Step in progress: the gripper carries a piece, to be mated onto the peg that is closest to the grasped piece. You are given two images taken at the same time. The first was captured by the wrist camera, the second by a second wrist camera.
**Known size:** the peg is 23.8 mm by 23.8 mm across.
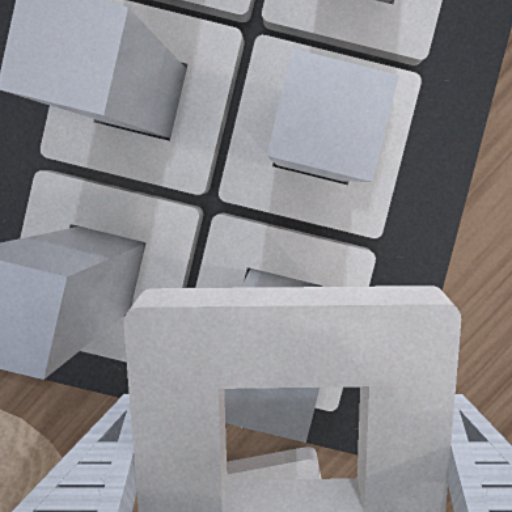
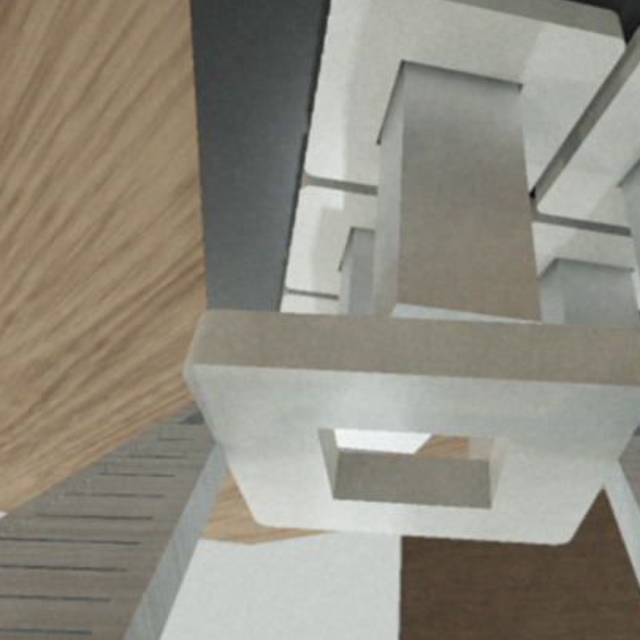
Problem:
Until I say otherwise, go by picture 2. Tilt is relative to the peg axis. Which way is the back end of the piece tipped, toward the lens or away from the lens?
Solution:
Toward the lens
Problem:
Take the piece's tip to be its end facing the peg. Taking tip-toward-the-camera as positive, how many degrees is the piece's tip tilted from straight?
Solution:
-10 degrees
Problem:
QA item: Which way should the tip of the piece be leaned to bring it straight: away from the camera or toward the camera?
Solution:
The tip should be leaned 10° toward the camera.
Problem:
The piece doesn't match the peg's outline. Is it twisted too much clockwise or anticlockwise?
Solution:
anticlockwise
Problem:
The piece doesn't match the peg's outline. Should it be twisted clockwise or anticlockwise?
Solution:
clockwise
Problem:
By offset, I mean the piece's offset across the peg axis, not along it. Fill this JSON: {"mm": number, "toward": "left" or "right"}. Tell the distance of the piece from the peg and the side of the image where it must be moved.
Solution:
{"mm": 5.7, "toward": "right"}
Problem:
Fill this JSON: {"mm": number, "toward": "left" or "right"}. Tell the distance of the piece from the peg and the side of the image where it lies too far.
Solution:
{"mm": 5.7, "toward": "left"}
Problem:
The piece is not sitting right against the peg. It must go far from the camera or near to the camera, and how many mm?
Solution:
Far from the camera, by 2.5 mm.
